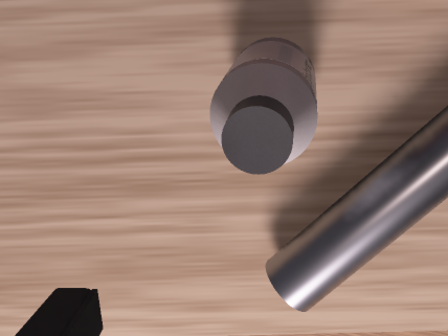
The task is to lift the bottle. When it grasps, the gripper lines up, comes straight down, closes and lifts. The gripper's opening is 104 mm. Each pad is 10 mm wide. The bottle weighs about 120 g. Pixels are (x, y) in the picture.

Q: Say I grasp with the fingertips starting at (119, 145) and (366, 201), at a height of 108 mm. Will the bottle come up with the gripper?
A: No.
